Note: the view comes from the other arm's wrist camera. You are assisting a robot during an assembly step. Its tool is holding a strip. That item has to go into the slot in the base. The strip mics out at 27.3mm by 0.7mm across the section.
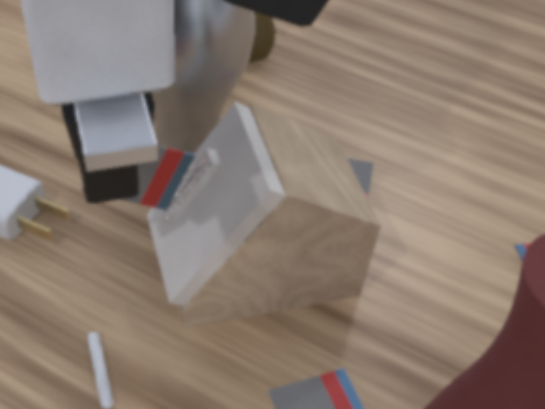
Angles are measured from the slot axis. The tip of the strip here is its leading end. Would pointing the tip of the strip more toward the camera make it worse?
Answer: Yes
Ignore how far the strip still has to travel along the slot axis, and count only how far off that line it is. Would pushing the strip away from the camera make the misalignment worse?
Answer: No
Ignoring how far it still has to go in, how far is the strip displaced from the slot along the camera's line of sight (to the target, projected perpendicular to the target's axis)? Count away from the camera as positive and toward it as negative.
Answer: -19.0 mm
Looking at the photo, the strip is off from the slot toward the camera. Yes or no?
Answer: Yes
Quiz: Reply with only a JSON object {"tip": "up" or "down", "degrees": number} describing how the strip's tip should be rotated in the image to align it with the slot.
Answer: {"tip": "down", "degrees": 3.8}
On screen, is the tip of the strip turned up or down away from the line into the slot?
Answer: up
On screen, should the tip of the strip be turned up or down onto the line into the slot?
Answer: down
